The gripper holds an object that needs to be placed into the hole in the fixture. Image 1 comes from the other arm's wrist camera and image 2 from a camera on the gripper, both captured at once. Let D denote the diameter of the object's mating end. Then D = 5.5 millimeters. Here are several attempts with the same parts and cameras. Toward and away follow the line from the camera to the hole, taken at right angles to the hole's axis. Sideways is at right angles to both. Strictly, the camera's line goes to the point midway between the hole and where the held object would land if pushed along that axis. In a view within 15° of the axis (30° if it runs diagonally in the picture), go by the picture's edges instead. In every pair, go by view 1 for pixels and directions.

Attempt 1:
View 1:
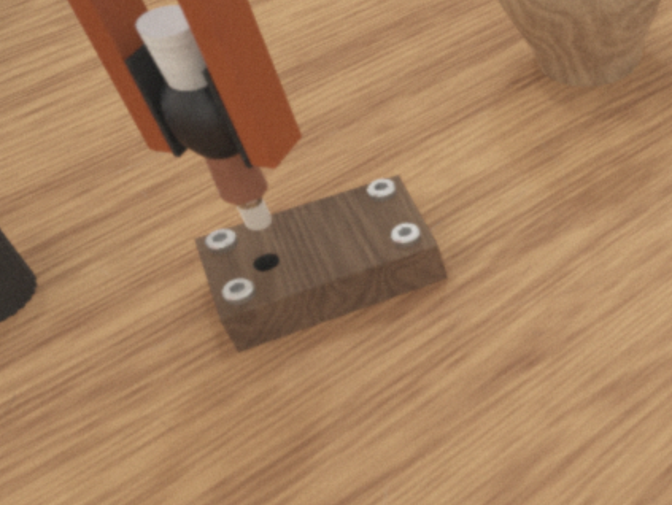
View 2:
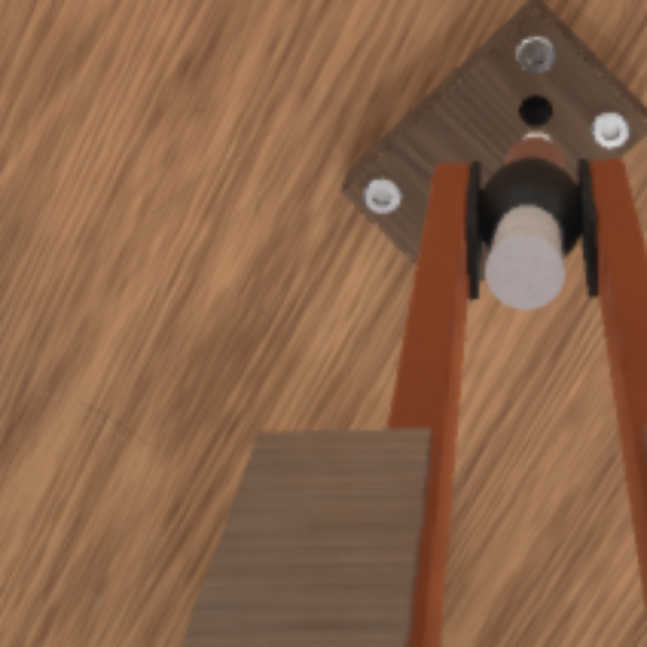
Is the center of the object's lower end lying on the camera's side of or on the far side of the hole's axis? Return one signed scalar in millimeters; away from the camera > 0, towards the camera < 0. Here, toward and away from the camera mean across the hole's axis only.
2.3

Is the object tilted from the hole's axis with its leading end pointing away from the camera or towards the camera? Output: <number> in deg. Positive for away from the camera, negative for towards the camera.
3.5
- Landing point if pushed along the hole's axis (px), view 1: (273, 252)

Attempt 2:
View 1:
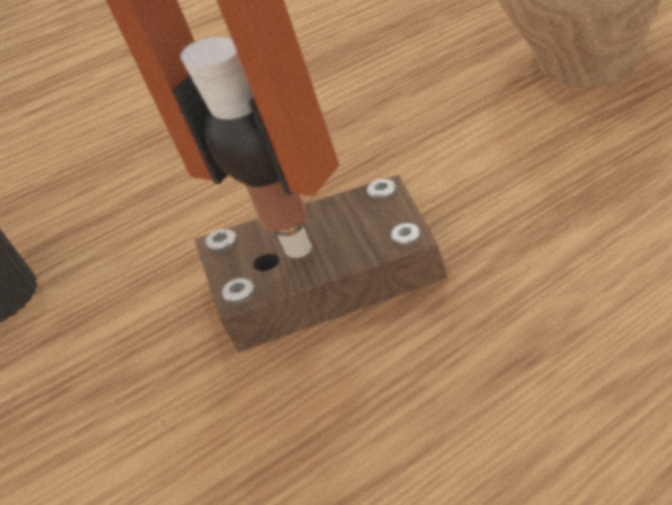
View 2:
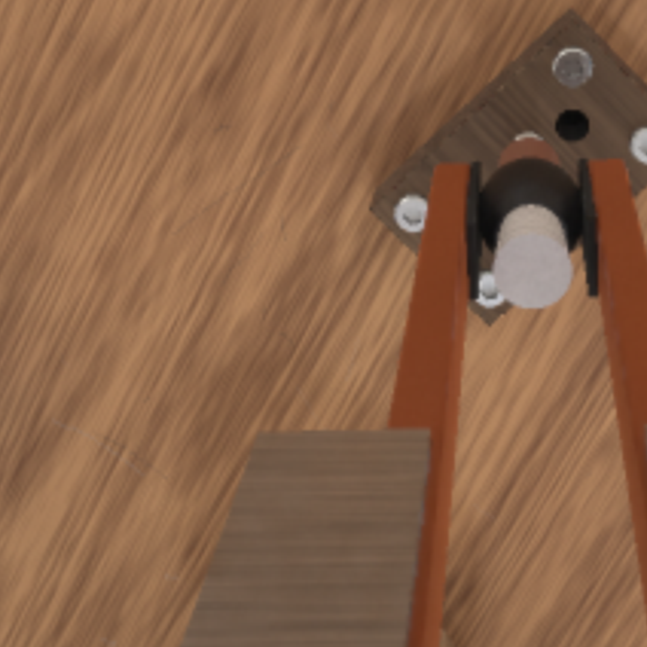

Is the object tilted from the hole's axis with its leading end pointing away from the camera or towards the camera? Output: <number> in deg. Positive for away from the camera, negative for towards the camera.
0.0
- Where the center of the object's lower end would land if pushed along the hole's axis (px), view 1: (303, 259)

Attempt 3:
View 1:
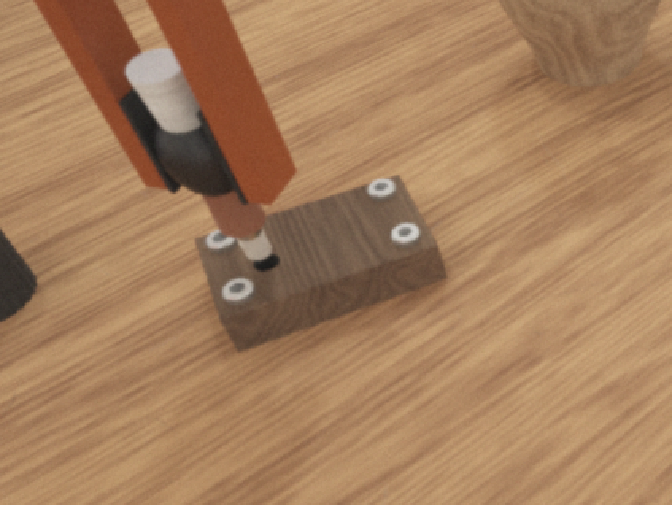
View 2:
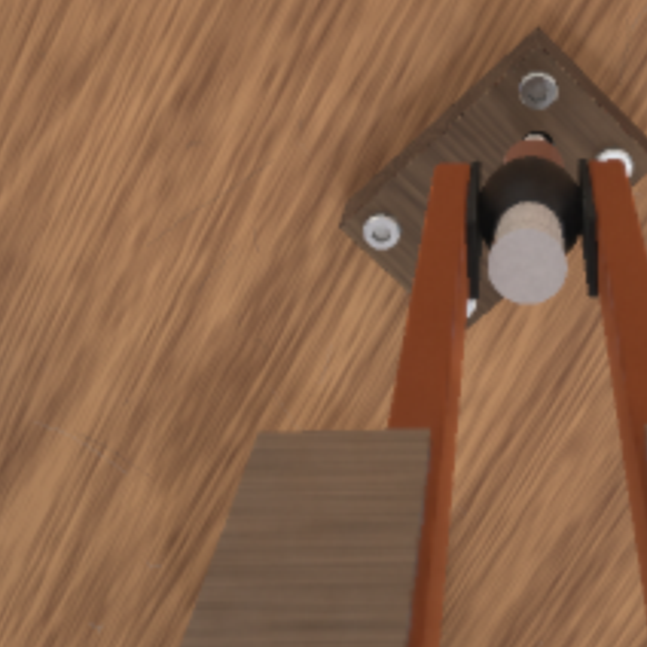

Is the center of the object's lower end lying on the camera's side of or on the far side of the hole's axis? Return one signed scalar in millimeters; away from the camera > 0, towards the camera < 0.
-1.2

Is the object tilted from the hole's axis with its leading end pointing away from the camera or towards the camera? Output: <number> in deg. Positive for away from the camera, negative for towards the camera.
4.8
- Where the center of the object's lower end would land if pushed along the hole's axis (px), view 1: (266, 266)

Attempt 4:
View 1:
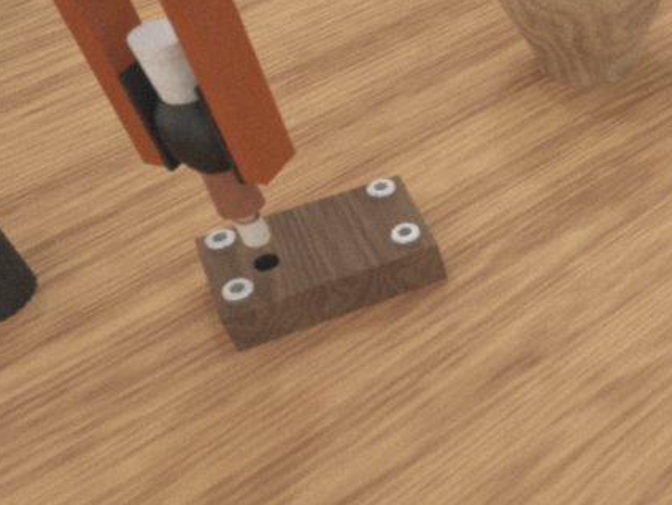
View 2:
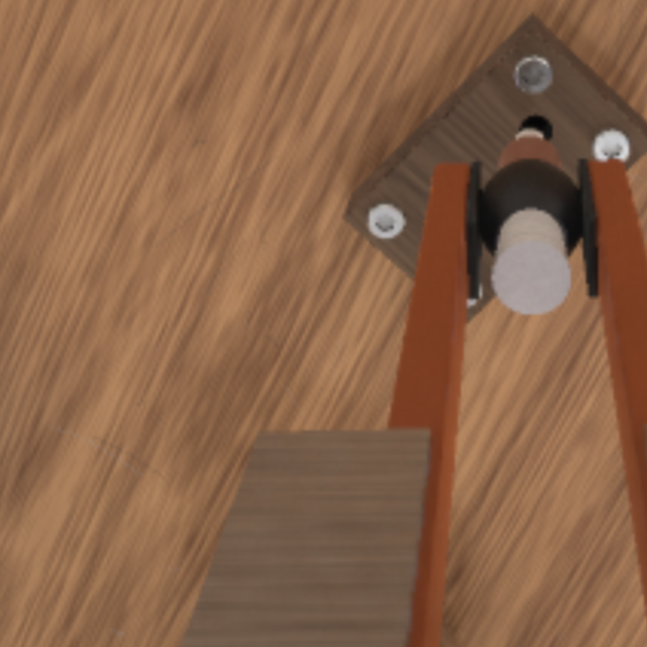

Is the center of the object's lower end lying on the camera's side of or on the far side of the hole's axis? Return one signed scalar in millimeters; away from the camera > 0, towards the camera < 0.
-1.1

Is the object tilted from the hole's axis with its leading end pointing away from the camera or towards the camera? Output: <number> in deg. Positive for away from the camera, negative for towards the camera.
0.5
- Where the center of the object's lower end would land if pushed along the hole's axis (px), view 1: (269, 264)
